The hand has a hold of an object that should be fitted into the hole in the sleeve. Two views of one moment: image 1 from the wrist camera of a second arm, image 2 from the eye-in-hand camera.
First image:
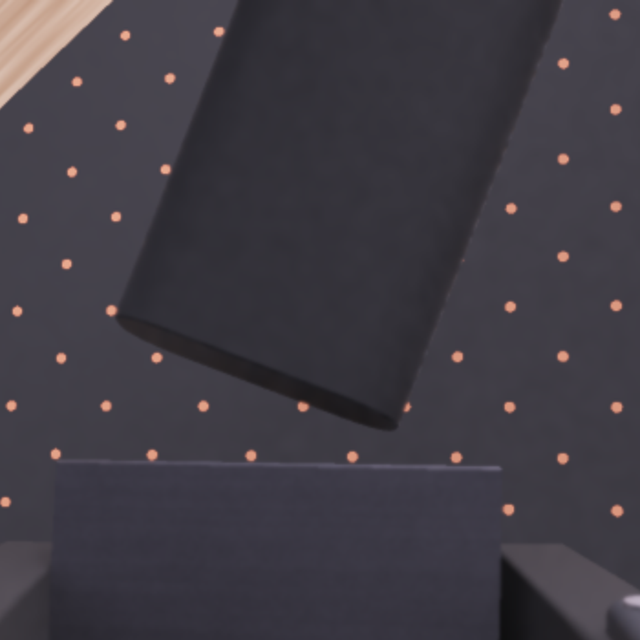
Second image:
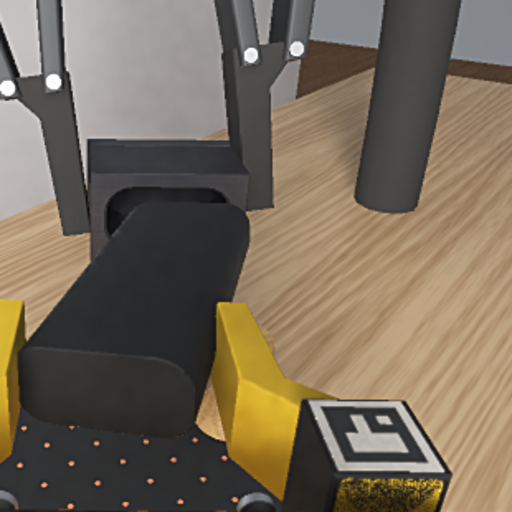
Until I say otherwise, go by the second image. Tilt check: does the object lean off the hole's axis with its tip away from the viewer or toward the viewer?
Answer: away
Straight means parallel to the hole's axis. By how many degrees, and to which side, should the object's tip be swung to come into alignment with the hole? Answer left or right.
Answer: 18.2 degrees, left
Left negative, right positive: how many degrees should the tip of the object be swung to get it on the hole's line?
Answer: -18.2°
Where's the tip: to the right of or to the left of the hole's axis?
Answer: right
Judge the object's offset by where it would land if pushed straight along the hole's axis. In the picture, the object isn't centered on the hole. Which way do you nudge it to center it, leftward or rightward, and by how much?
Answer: Leftward, 5.1 mm
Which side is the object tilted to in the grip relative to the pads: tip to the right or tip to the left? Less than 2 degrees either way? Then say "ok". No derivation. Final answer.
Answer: right
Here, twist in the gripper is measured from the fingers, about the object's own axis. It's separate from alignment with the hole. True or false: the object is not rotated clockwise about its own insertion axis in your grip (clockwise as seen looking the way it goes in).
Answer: True
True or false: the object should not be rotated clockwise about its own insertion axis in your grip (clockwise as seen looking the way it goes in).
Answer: False
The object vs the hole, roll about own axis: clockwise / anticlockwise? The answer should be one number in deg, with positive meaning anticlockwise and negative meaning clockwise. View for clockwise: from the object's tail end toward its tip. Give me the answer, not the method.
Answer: 7.1
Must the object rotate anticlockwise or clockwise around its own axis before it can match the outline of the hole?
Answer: clockwise
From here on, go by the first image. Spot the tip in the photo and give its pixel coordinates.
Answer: [255, 375]
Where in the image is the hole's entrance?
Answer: [290, 479]
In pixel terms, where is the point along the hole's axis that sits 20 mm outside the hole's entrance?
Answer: [296, 325]
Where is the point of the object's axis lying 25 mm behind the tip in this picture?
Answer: [326, 193]
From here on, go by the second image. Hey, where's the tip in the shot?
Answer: [188, 230]
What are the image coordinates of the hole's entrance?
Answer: [168, 219]
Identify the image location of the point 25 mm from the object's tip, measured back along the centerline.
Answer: [169, 263]
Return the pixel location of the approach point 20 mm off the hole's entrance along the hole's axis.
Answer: [175, 245]
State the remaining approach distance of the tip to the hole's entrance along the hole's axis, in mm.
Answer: 13.0 mm
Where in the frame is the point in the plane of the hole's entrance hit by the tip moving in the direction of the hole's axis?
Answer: [182, 214]
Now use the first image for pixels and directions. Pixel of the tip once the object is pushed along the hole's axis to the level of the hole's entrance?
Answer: [251, 477]
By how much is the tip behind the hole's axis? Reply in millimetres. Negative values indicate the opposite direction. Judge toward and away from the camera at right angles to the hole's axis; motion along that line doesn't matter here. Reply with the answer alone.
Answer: -1.2
